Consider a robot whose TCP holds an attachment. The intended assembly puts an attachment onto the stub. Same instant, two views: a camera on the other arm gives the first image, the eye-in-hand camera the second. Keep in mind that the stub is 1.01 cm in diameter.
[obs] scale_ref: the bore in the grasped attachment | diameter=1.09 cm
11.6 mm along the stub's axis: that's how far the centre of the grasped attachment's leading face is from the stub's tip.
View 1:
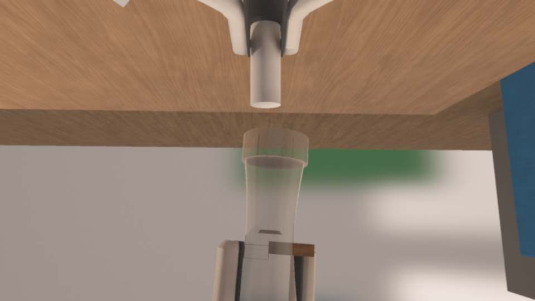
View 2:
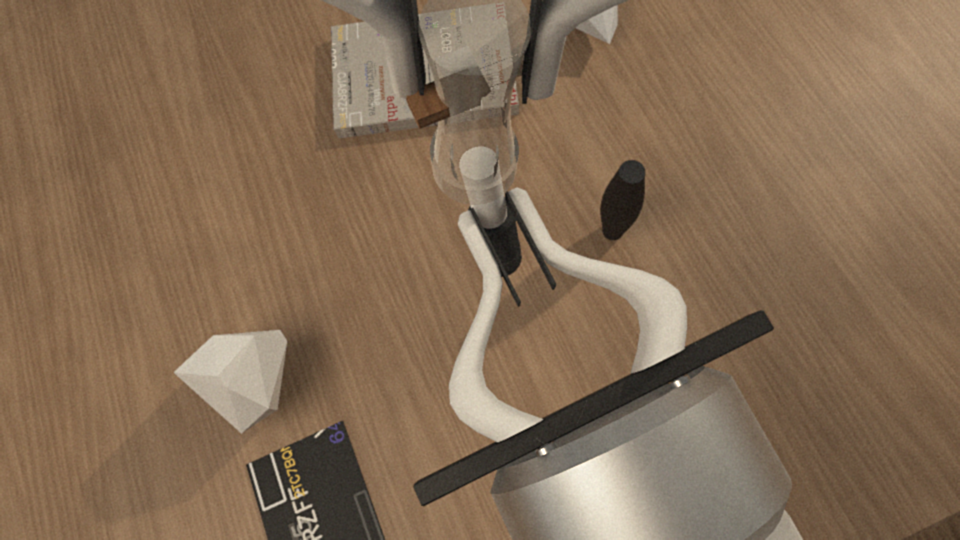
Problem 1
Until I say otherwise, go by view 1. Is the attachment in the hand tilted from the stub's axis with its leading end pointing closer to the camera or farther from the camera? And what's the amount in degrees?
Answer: Farther, 10 deg

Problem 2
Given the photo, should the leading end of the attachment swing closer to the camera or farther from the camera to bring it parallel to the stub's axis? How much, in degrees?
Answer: Closer, 10 deg

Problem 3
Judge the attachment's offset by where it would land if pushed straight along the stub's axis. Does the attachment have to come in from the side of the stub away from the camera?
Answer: No

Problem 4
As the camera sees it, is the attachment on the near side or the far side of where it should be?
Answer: the near side

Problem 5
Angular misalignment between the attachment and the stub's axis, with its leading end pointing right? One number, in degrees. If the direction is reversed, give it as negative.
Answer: 4

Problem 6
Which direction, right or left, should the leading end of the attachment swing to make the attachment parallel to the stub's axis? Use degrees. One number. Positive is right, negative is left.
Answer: -4
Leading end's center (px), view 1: (276, 137)
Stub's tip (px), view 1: (265, 105)
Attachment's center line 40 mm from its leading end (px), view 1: (267, 275)
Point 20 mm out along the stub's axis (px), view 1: (265, 165)
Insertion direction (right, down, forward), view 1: [0.00, -1.00, 0.07]
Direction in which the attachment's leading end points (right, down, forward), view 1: [0.07, -0.97, 0.24]
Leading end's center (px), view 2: (474, 166)
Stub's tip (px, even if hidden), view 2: (478, 162)
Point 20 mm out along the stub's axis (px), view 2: (467, 113)
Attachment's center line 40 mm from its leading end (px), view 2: (474, 61)
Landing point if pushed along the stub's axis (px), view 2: (480, 192)
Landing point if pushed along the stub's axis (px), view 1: (276, 99)
